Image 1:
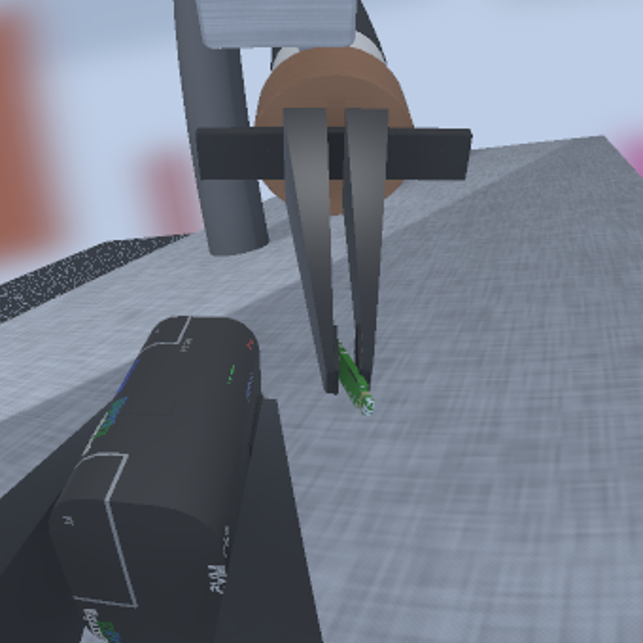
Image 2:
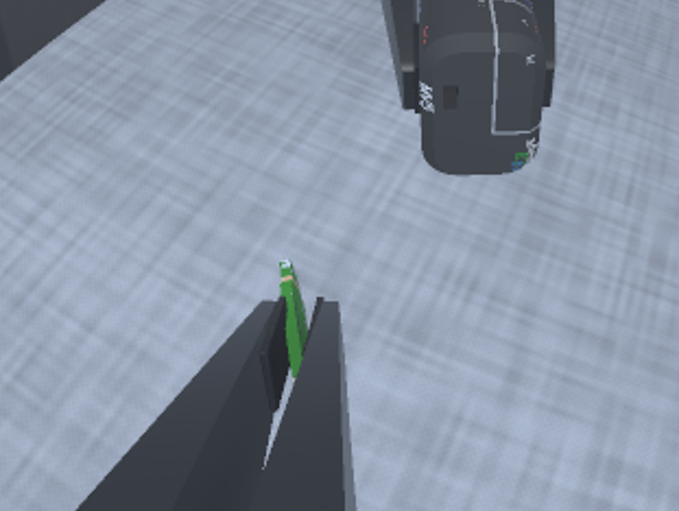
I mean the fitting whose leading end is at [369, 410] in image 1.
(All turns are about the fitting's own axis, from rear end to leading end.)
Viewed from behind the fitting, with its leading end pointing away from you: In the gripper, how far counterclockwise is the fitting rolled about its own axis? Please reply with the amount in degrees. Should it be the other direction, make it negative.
10
